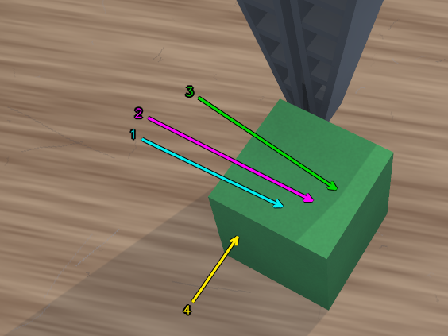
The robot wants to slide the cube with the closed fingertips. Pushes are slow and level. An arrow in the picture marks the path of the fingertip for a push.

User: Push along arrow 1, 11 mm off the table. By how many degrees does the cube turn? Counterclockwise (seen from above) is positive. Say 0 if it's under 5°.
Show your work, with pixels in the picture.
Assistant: The push goes from (142, 139) to (281, 206).
In the picture, it goes mostly right.
The center of mass is at (304, 205). Projected to the push's height, it's at (305, 217).
The push's line passes through the center of mass.
Pushing right, through the center of mass, slides it with almost no turn.
Answer: 0
